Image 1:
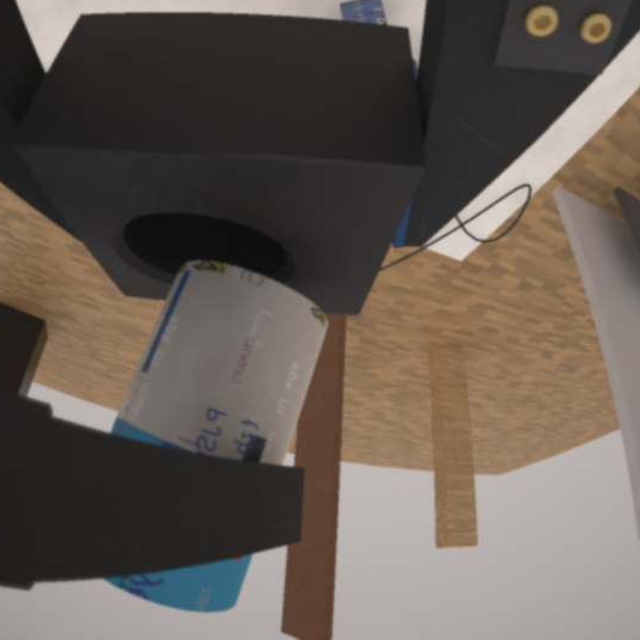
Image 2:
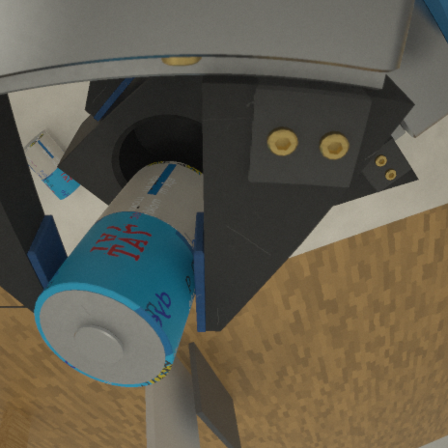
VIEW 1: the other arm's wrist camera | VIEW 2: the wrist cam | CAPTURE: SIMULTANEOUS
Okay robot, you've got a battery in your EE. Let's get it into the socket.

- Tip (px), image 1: [253, 299]
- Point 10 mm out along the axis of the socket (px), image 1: [195, 307]
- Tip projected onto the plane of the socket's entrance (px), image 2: [173, 197]
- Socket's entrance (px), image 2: [169, 166]
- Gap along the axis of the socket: 4.6 mm
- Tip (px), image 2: [172, 206]
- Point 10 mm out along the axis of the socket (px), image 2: [166, 185]
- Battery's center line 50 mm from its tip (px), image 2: [117, 308]
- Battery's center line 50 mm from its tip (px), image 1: [169, 526]
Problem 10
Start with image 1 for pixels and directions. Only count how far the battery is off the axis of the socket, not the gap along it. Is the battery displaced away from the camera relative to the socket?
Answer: Yes
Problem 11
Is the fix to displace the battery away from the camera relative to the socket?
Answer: No
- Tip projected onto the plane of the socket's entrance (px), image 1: [255, 279]
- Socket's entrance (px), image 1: [202, 260]
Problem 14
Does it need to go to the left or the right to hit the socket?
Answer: left
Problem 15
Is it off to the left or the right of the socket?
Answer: right
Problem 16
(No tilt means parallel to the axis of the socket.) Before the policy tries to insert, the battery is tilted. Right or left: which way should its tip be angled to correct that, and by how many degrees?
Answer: Left, 14.7 degrees
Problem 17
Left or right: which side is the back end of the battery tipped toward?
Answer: Left
